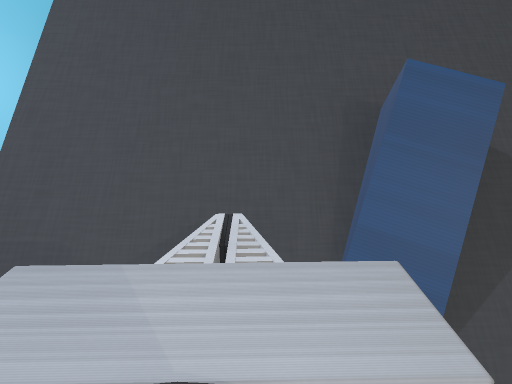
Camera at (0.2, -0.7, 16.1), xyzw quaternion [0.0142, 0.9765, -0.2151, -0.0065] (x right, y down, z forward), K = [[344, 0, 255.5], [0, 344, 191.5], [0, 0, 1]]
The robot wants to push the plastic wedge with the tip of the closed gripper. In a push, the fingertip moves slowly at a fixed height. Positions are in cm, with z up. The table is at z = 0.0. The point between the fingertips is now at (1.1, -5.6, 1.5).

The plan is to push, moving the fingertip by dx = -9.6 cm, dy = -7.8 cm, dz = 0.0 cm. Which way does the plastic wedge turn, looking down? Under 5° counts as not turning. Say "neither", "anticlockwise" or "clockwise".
clockwise
